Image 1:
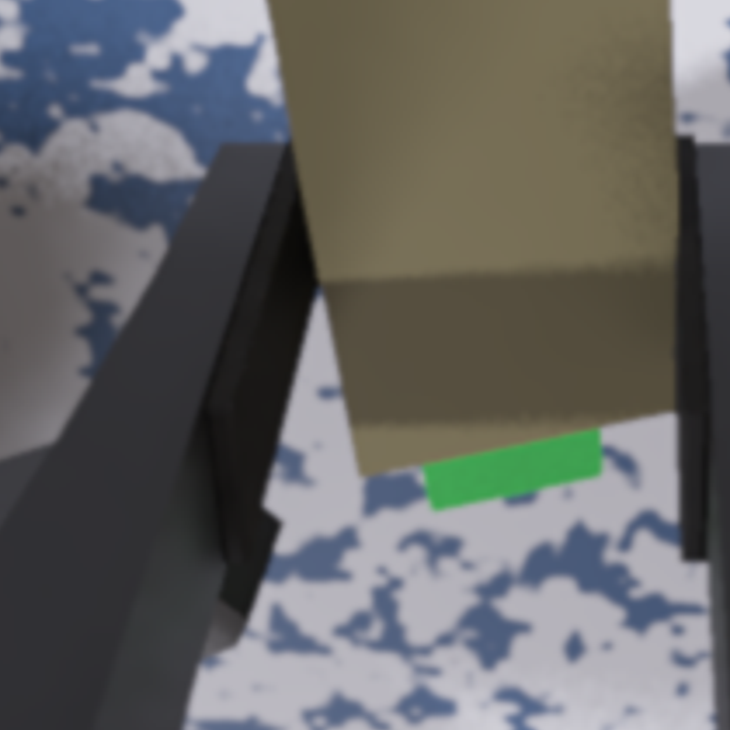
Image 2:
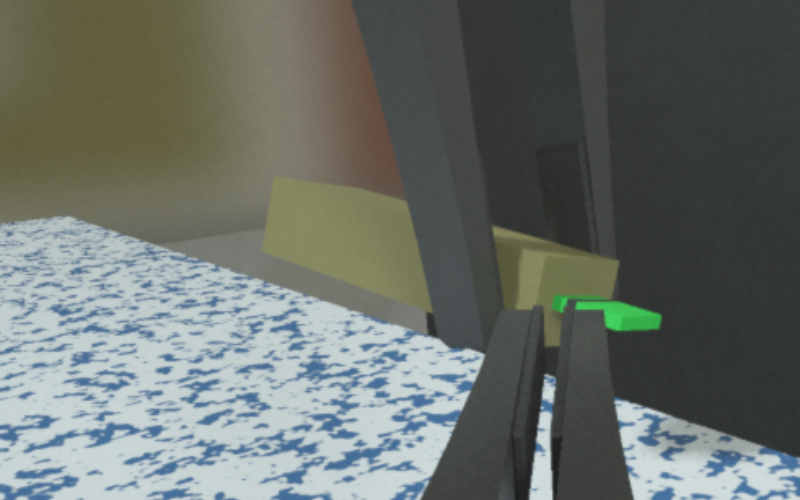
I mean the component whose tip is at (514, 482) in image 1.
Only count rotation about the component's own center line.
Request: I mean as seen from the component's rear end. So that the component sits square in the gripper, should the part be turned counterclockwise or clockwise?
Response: Clockwise
